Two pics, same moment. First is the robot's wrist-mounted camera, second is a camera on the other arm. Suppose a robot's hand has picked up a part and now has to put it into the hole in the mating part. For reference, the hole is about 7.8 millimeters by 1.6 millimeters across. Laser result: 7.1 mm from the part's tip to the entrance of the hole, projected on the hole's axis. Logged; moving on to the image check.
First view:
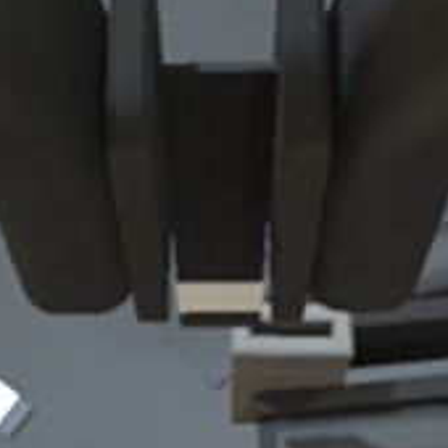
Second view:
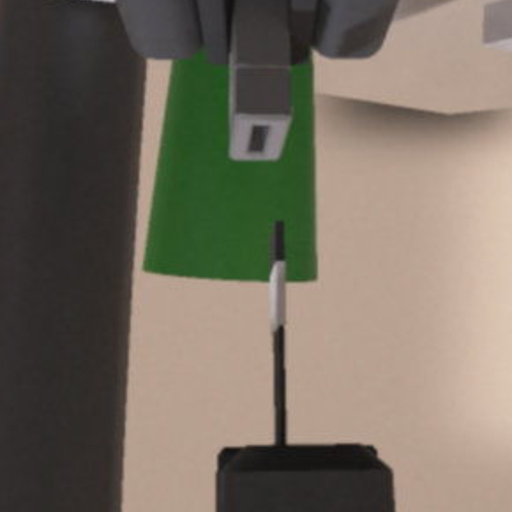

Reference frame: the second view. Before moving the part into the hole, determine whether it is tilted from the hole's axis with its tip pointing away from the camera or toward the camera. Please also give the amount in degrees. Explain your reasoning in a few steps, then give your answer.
If it were straight, the part would be seen about 75° from end-on
It's seen about 75° from end-on
Its rear end leans 75 - 75 = 0°
=> 0 degrees

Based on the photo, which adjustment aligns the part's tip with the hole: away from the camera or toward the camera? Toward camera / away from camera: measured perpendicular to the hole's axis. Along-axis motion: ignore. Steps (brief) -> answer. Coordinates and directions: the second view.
The second view: tip at (276, 230), hole at (258, 141)
The first view: tip at (220, 323), hole at (292, 327)
Let g be the gap along the axis, d the offset away from the second view's camera, and s the offset to the right in the second view
s ≈ 1.6 mm
In the second view it looks 9.1 mm out along the axis: 0.93 g + 0.36 d = 9.1
In the first view it looks -6.4 mm across the axis (right is positive): -0.97 d + 0.24 s = -6.4
Solving: g = 7.1 mm, d = 7.0 mm
=> Toward

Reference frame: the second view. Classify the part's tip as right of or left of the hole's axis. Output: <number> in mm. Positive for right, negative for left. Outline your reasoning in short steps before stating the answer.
Tip at (276, 230), hole at (258, 141)
Gap along the axis ≈ 7.1 mm
Pushed straight in, it lands at (275, 164)
Its miss has a component of 16.2 px right
Scale that way ≈ 9.87 px/mm
Offset = 16.2 / 9.87 = 1.6 mm
=> 1.6

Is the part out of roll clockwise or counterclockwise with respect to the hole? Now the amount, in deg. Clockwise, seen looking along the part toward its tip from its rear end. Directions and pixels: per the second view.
Counterclockwise, 1 degree
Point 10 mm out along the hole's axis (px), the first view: (298, 287)
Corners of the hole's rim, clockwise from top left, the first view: (251, 319), (333, 320), (333, 336), (251, 335)
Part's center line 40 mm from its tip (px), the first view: (218, 79)
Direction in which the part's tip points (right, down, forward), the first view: [-0.01, 0.31, 0.95]
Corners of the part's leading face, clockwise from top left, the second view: (275, 221), (284, 221), (278, 239), (269, 239)
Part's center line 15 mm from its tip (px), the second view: (279, 384)
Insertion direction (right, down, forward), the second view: [-0.01, -0.92, 0.38]
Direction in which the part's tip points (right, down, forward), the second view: [-0.01, -0.92, 0.38]
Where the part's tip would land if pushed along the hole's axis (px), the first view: (220, 350)

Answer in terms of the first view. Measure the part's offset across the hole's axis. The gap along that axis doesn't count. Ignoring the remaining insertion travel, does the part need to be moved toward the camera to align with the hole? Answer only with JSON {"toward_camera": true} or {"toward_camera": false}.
{"toward_camera": false}
